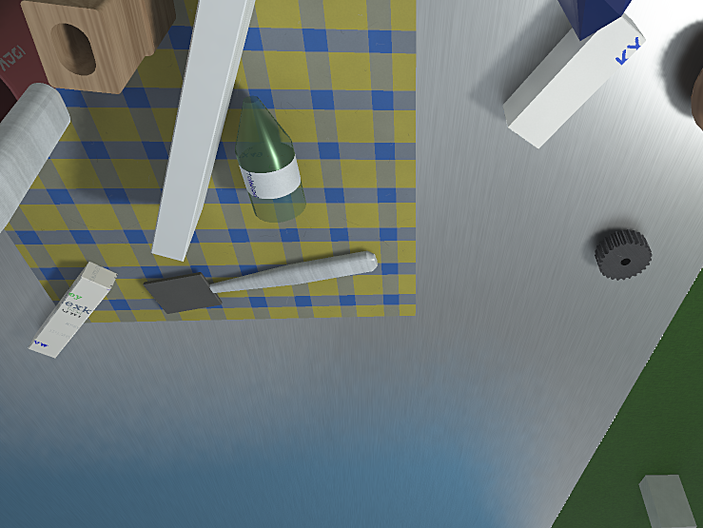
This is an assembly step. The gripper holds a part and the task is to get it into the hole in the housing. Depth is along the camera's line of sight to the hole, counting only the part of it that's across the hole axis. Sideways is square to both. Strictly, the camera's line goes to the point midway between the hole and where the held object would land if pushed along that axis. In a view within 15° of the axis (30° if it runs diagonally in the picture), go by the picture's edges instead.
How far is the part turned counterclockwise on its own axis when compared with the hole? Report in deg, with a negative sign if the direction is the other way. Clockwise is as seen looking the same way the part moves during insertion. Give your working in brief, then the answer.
Across its leading end, its midline runs from [46, 86] to [60, 113]
Matched to the hole, that would run from [48, 86] to [58, 113]
So it's rolled about 8° counterclockwise
=> 8
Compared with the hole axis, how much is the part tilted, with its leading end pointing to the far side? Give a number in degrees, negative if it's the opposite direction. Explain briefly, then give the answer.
Leading end at [53, 100]
30 mm back along its center line: [19, 149]
If it were straight, that would be at [10, 152]
The difference has a component of 6.2 px to the near side
At about 2.58 px/mm, that's 6.2 / 2.58 = 2.4 mm
Its tail end leans asin(2.4 / 30) = 5° that way, so its leading end points to the far side
=> 5
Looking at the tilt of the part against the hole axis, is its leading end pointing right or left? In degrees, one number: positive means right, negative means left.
-2
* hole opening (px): [73, 50]
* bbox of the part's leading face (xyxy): [40, 86, 65, 113]
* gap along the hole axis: 28.4 mm
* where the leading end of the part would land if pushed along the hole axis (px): [85, 60]
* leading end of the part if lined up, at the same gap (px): [39, 89]
